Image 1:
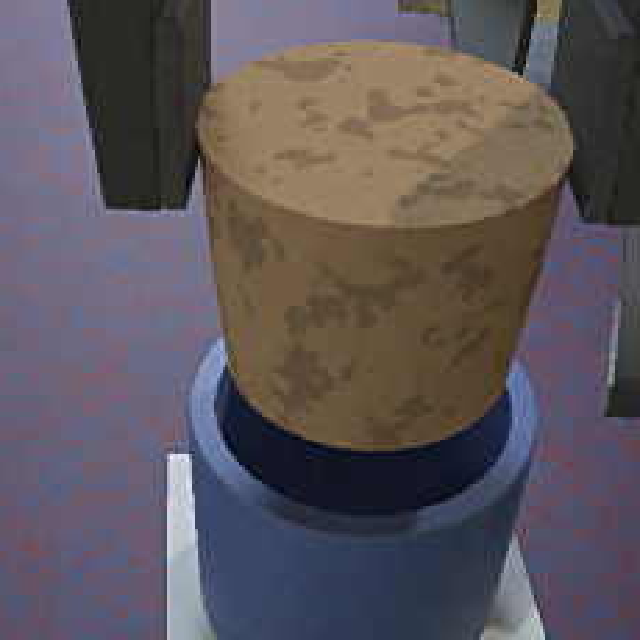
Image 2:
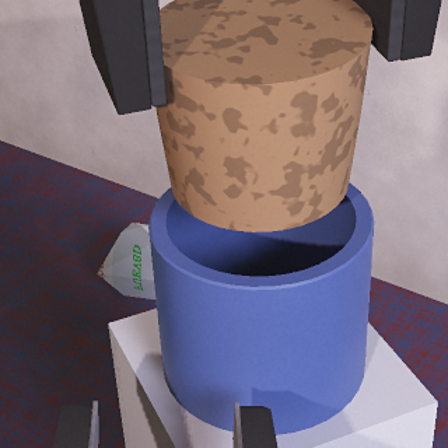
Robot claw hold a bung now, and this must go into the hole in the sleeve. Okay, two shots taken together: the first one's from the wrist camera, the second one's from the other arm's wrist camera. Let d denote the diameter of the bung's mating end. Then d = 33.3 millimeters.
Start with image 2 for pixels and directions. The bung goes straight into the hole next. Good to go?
Yes. It's lined up and straight, so push it straight in.

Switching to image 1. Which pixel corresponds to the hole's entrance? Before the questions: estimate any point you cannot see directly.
(364, 400)

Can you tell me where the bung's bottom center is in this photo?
(368, 348)

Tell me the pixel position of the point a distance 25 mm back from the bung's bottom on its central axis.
(384, 148)

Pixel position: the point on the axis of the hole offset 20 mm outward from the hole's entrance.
(375, 261)

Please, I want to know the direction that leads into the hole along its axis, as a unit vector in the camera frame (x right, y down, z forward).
[-0.02, 0.89, 0.45]

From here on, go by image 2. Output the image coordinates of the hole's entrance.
(260, 217)

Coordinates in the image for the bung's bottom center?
(259, 178)

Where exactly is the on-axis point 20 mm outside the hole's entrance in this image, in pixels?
(258, 118)

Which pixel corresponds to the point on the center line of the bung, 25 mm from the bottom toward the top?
(257, 46)

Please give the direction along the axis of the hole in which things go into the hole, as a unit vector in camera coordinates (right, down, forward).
[0.07, 0.79, 0.60]

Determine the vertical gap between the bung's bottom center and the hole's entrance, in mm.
8.2 mm

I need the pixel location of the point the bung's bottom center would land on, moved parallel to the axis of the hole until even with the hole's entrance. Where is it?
(260, 216)

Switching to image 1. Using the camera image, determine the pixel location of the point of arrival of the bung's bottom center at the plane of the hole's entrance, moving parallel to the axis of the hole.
(364, 400)
